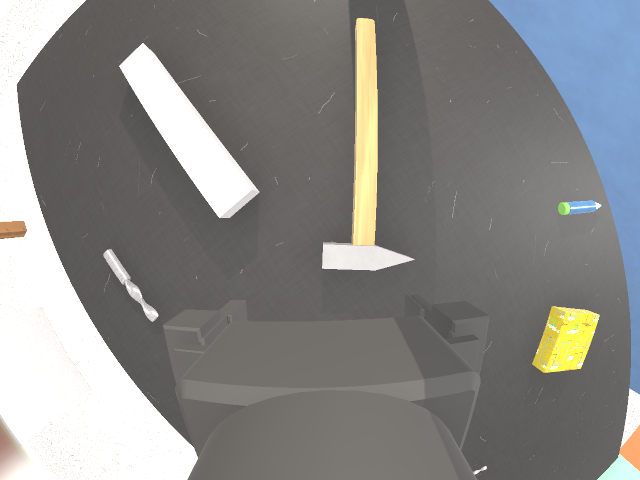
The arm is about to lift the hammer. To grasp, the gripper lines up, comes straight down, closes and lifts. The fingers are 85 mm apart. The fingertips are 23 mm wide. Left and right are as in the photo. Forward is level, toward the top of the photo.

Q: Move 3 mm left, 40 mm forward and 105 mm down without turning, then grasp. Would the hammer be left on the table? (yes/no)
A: yes

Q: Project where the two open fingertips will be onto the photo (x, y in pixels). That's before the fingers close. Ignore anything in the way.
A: (273, 235) and (369, 232)

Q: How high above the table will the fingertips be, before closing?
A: 6 mm

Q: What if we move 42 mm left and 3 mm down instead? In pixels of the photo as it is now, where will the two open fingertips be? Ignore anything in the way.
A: (182, 312) and (326, 315)

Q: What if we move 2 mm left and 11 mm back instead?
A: (245, 338) and (398, 334)

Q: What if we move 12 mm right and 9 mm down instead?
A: (272, 315) and (420, 309)

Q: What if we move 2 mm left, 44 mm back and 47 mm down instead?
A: (265, 351) and (379, 348)

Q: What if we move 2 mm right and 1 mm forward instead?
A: (251, 317) and (407, 312)

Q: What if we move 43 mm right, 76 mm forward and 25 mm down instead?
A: (327, 181) and (458, 182)

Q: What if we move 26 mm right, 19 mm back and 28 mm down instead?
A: (299, 332) and (426, 325)

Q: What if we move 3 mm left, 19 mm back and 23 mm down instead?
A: (253, 334) and (386, 331)
